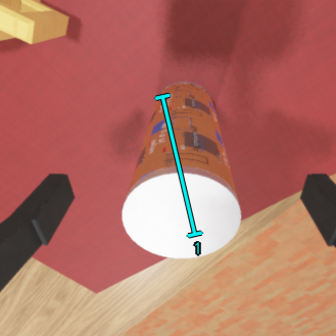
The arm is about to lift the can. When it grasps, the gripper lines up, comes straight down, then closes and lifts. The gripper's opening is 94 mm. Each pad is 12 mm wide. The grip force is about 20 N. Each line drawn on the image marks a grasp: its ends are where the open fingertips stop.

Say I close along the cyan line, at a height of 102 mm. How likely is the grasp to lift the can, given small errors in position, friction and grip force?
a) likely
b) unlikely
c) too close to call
a
